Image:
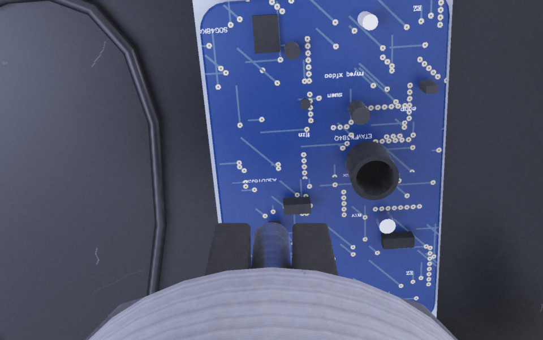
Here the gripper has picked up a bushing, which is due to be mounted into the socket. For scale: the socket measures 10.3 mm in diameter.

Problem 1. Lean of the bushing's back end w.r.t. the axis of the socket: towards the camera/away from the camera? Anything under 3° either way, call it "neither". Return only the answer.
neither
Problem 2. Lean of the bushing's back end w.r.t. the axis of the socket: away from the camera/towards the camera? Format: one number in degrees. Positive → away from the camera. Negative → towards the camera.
0
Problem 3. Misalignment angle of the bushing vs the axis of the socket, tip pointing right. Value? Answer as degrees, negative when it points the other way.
0
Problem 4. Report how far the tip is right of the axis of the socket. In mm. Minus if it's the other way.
-29.5
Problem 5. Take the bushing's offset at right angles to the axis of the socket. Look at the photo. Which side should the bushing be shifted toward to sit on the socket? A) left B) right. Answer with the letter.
B
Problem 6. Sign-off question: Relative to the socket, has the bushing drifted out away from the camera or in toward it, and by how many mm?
Out away from the camera, 2.8 mm
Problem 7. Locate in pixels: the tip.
(271, 238)
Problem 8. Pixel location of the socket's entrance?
(375, 178)
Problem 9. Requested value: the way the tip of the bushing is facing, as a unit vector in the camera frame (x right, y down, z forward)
[0.00, -0.36, 0.93]
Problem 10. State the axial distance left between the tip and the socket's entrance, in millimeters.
16.6 mm
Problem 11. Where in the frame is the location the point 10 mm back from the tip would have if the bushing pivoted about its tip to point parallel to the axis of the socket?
(271, 259)
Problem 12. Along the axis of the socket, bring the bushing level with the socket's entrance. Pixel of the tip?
(271, 209)
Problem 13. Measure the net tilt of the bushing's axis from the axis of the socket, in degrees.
0°
